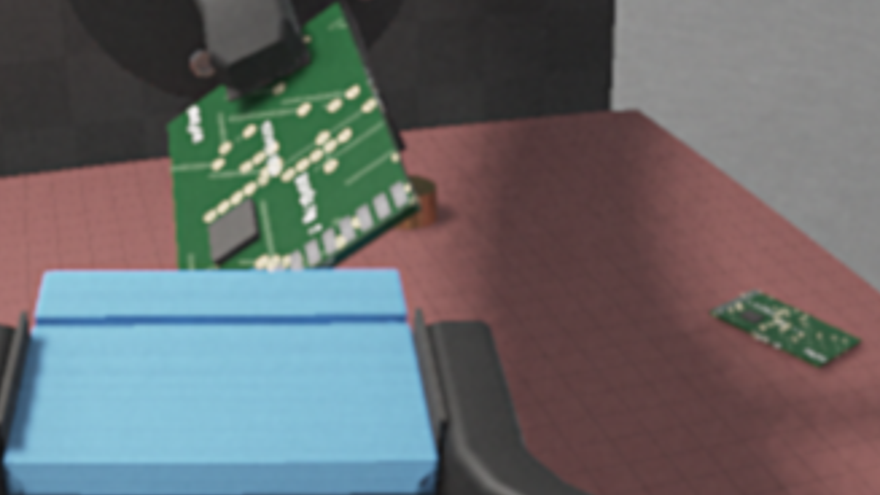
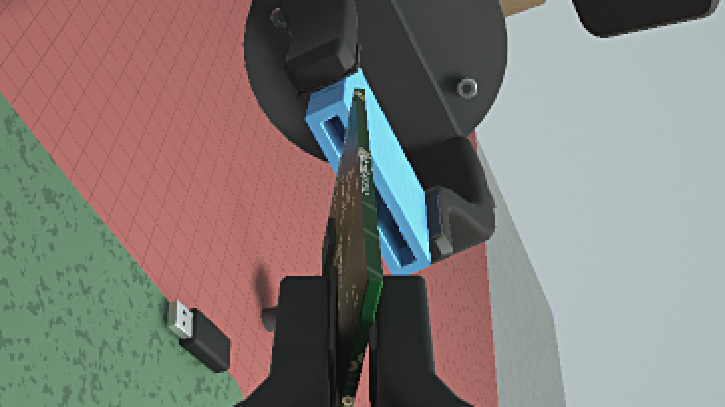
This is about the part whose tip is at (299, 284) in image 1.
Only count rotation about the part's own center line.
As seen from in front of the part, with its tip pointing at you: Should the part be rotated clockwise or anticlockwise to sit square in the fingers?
Clockwise
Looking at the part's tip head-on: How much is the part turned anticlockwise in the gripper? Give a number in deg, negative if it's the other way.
+11
